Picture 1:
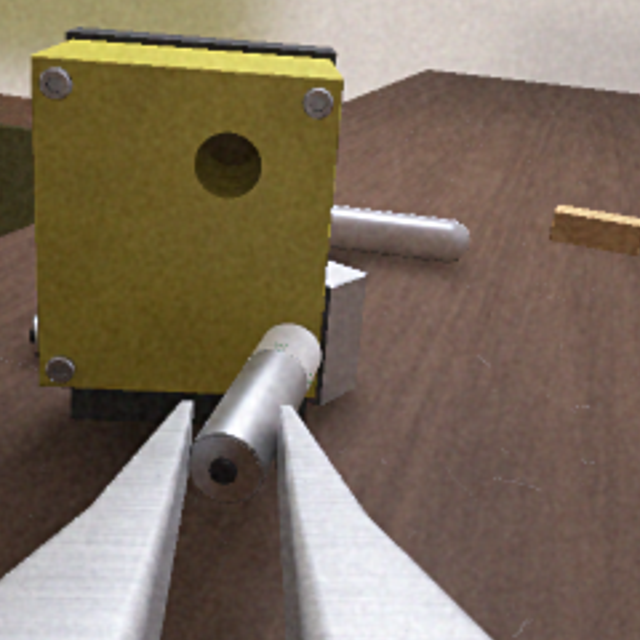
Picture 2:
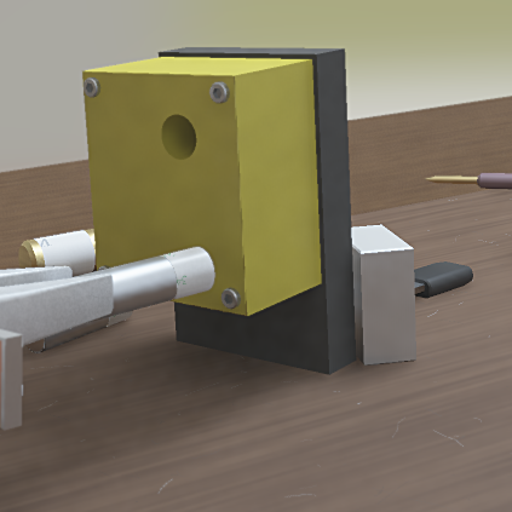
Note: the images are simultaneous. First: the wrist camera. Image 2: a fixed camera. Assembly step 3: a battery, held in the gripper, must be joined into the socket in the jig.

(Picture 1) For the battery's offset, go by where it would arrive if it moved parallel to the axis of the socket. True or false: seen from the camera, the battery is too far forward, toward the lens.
False

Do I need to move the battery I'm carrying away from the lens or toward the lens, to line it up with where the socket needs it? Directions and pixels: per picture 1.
I need to move it toward the lens.

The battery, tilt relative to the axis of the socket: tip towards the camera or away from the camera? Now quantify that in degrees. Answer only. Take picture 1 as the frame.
0°

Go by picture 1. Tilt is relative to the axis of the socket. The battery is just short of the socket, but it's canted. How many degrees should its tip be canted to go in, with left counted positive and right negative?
+15°

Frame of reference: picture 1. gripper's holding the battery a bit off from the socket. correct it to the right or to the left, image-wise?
to the left

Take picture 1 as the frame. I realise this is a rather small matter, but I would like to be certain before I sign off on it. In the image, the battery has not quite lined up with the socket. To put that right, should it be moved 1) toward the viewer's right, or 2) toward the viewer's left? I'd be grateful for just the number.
2

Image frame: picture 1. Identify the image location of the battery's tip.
(291, 352)

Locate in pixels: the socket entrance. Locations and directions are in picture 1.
(228, 165)

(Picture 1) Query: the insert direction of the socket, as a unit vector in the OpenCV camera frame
[-0.06, -0.33, 0.94]

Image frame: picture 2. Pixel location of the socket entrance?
(178, 137)

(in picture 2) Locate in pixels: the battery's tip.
(202, 268)

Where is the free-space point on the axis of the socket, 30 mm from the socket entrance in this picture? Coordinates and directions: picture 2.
(116, 152)

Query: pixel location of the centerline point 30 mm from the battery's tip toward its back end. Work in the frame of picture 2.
(122, 289)

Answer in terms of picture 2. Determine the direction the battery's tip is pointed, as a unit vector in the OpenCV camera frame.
[0.84, -0.16, 0.51]

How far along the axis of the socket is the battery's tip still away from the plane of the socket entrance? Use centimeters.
1.18 cm

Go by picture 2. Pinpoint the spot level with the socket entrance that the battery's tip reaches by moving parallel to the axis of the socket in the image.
(224, 259)

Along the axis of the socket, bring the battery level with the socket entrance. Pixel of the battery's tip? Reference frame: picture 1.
(289, 331)

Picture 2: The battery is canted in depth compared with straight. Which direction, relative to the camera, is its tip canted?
Toward the camera
